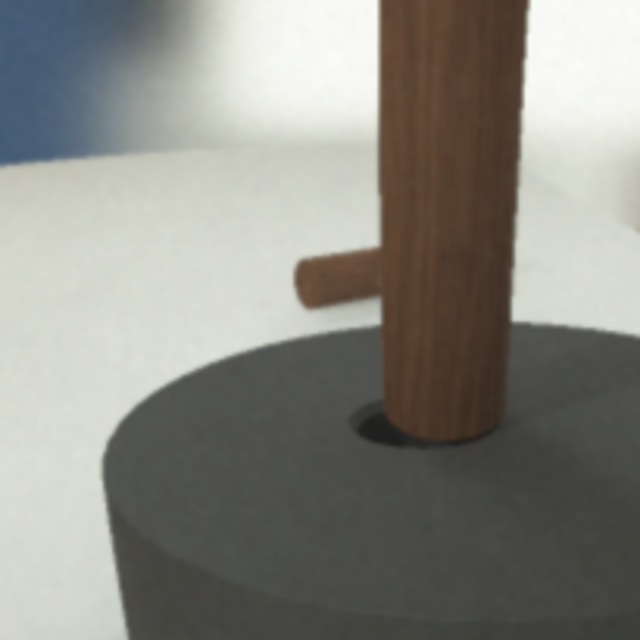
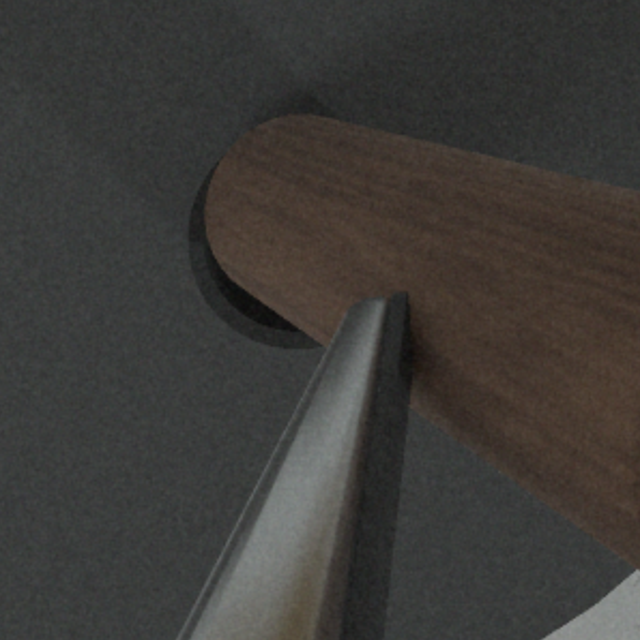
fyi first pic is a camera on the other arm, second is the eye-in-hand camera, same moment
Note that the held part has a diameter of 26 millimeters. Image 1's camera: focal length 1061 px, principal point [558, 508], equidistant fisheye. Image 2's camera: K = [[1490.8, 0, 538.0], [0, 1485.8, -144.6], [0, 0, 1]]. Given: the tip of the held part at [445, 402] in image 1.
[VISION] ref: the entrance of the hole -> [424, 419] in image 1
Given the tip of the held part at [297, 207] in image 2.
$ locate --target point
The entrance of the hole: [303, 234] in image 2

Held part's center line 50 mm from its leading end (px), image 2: [422, 263]
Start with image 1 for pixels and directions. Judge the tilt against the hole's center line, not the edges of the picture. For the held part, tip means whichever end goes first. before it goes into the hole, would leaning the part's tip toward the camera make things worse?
no
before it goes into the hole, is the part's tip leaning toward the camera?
no
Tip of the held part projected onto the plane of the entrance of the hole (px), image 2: [297, 203]
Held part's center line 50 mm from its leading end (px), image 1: [448, 182]
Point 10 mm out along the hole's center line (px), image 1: [424, 374]
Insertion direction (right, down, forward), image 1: [-0.04, 0.90, 0.43]
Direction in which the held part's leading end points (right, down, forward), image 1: [-0.07, 0.76, 0.65]
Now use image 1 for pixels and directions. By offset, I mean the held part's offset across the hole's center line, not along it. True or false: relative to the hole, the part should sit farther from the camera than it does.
False
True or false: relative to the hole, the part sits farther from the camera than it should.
True
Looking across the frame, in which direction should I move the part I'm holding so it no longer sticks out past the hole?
To the left.
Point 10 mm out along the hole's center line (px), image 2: [304, 247]
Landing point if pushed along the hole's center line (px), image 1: [445, 418]
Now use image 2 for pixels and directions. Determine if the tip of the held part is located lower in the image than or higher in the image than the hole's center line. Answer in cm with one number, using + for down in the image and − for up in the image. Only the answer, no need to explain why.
-0.44
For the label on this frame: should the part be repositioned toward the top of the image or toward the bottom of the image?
Bottom
